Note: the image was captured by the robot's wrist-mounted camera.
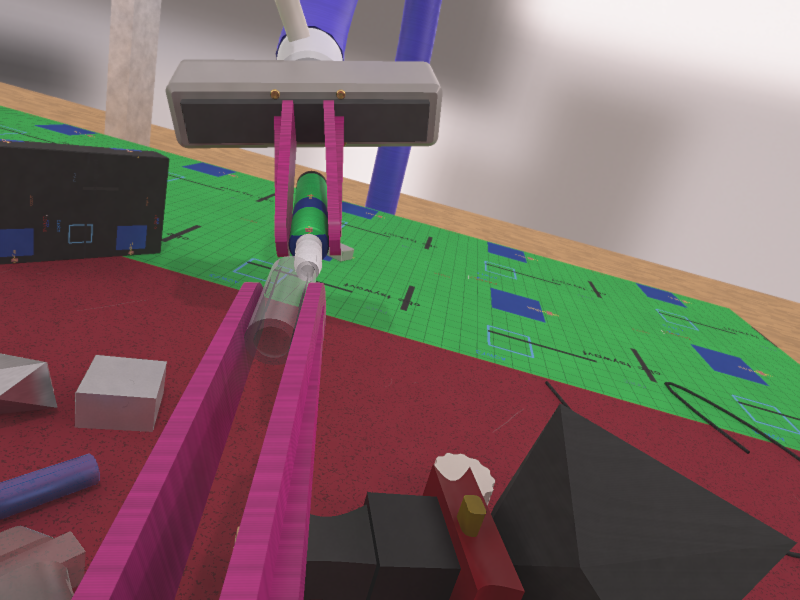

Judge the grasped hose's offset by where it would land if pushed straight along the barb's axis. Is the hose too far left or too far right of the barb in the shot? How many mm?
Left, 4.7 mm
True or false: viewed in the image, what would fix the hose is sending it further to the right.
True
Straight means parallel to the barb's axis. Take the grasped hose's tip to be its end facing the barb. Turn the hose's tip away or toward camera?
away
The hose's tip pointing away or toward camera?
toward
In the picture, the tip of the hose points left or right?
right
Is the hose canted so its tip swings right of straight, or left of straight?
Right
